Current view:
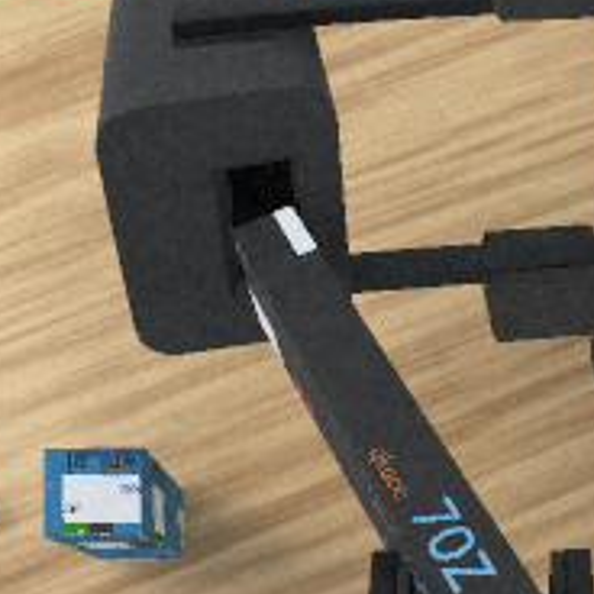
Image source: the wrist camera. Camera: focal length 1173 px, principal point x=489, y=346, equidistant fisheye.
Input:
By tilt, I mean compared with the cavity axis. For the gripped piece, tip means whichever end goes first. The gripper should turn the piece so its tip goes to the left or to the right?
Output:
So the tip goes to the right.

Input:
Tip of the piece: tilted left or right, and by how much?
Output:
Left by 15°

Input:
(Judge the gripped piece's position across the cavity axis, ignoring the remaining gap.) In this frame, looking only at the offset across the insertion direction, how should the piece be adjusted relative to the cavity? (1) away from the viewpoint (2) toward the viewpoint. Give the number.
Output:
2

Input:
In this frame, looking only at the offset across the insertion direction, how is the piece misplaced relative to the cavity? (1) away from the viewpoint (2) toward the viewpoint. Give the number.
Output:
1

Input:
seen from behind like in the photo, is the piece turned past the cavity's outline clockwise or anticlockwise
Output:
anticlockwise

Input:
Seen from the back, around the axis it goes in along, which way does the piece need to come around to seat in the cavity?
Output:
Clockwise

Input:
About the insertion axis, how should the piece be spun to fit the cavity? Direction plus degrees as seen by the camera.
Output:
CW 7°

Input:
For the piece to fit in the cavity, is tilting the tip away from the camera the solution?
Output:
Yes
